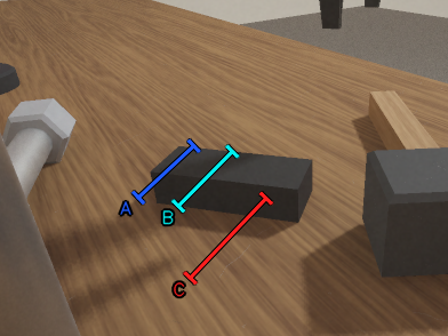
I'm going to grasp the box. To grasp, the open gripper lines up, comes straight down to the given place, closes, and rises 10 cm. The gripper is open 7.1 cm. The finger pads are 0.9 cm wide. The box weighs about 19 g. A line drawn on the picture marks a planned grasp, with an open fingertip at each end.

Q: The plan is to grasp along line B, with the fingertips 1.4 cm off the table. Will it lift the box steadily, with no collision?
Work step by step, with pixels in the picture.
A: Open fingertips: [178, 206] and [232, 151]
Way in: clear.
The fingers overlap it by 0.9 cm from their tips.
Width at the pads: 3.6 cm
Once gripped, the pads press on it head-on.
Weight: about 19 g
Center of mass: [234, 181], 1.7 cm horizontally from the middle of where it's gripped
The pads can hold that.
Answer: Yes.
